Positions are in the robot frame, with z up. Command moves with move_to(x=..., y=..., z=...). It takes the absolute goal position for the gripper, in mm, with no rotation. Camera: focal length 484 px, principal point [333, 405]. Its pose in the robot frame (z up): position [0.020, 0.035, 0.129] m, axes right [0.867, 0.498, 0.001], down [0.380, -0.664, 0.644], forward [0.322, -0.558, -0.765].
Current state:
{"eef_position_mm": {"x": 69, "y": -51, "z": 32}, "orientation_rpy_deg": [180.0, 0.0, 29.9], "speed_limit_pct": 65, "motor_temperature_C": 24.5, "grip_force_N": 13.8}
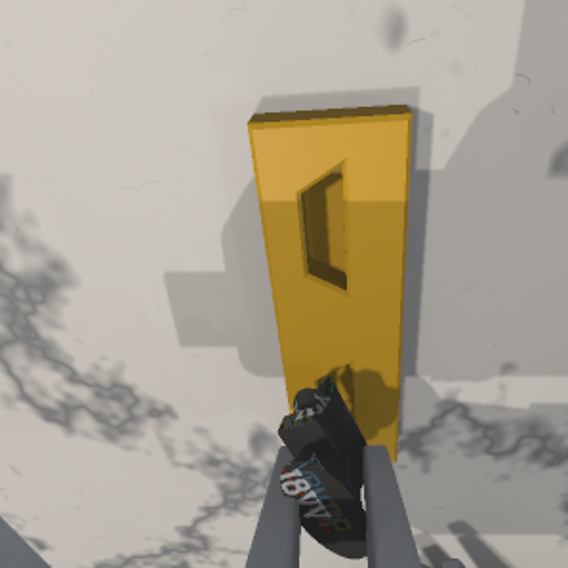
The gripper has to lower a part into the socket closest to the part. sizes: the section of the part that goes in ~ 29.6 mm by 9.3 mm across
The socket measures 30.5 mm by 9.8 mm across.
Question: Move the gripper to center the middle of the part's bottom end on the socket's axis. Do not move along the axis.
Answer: move_to(x=69, y=-51, z=32)
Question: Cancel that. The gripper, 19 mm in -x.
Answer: move_to(x=50, y=-51, z=32)
